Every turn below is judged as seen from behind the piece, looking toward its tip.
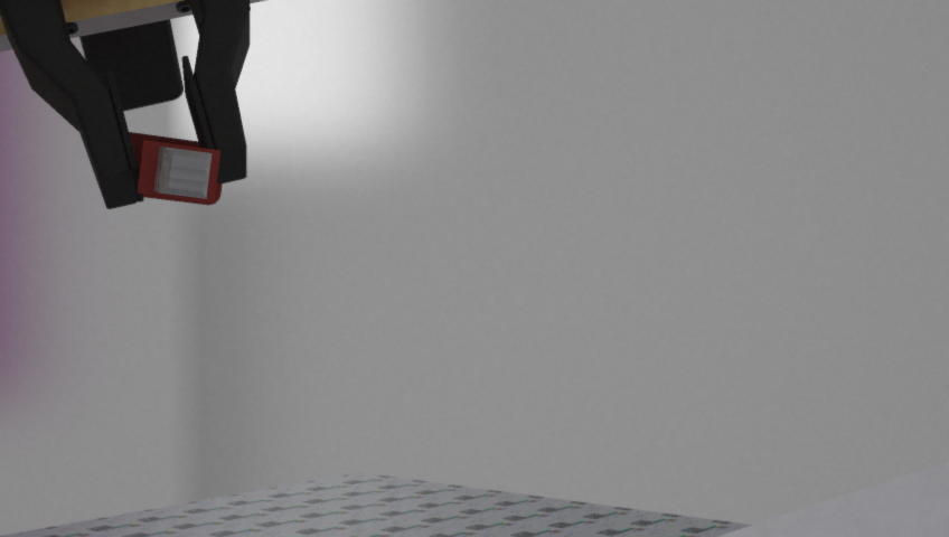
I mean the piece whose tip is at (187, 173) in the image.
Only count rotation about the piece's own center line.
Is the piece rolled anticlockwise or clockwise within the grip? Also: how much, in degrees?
anticlockwise, 20°
